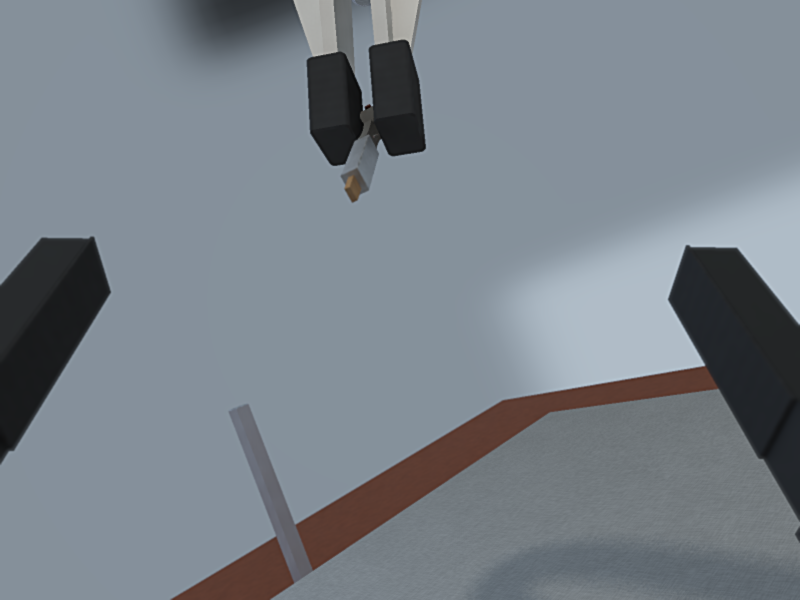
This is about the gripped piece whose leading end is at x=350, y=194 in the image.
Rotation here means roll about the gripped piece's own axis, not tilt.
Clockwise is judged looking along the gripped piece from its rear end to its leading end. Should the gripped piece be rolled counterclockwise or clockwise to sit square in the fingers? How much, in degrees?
16° counterclockwise

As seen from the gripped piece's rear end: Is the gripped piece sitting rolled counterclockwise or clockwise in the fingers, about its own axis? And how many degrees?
16° clockwise
